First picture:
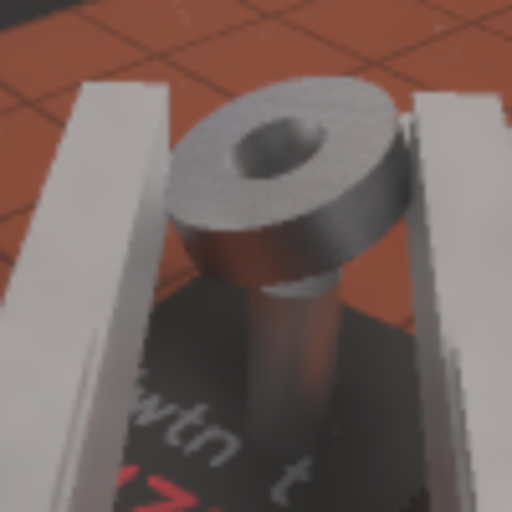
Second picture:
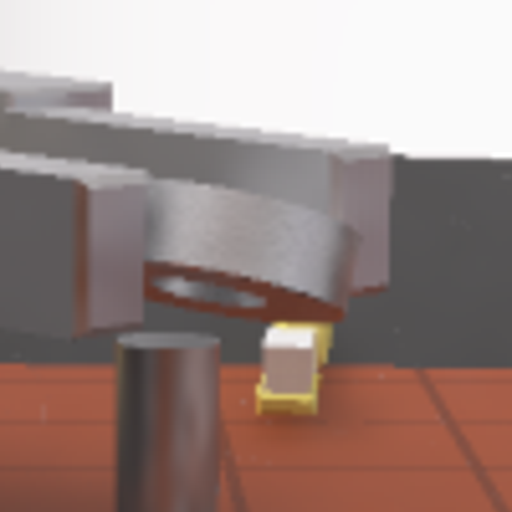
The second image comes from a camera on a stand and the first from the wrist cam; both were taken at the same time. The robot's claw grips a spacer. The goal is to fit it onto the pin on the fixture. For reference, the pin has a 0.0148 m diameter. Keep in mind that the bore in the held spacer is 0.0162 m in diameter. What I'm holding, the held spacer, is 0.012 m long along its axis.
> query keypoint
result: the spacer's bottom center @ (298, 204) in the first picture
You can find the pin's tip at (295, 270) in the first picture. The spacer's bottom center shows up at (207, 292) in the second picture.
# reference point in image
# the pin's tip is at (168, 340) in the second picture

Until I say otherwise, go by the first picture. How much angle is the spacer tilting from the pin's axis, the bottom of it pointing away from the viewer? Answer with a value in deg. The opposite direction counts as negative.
4
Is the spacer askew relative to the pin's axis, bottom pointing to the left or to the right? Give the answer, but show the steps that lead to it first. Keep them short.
Bottom at (298, 204)
10 mm back along its center line: (279, 155)
If it were straight, that would be at (300, 150)
The difference has a component of 21.1 px to the left
At about 6.38 px/mm, that's 21.1 / 6.38 = 3.3 mm
Its rear end leans asin(3.3 / 10) = 19° that way, so its bottom points to the right
=> Right
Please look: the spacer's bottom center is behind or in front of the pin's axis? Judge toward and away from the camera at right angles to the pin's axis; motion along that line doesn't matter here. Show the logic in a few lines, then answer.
The first picture: bottom at (298, 204), pin at (295, 270)
The second picture: bottom at (207, 292), pin at (168, 340)
Let g be the gap along the axis, d the offset away from the first picture's camera, and s the offset to the right in the first picture
s ≈ 0.3 mm
In the first picture it looks 10.6 mm out along the axis: 0.82 g + 0.58 d = 10.6
In the second picture it looks 6.8 mm out along the axis: 0.99 g - 0.11 d - 0.12 s = 6.8
Solving: g = 7.7 mm, d = 7.4 mm
=> Behind
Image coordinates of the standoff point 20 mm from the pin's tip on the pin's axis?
(298, 162)
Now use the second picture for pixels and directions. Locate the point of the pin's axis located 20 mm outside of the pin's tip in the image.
(171, 200)
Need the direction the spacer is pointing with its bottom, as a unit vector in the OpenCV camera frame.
[-0.17, 0.97, -0.16]
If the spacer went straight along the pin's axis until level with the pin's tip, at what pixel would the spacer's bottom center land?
(206, 347)
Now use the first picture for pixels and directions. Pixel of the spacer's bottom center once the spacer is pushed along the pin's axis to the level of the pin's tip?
(297, 244)
